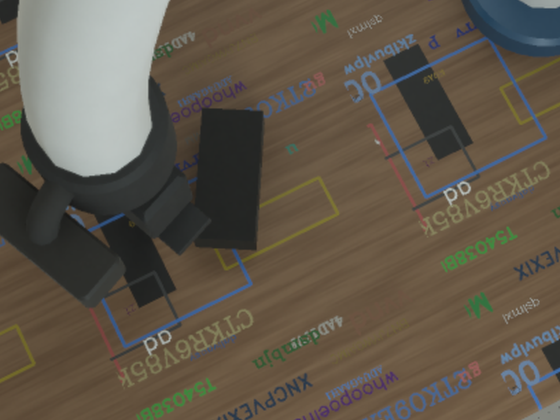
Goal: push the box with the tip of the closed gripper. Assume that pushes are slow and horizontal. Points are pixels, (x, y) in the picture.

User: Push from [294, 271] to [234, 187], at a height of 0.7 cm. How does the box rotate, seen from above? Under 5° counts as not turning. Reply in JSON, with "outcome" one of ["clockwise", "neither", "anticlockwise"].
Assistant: {"outcome": "clockwise"}
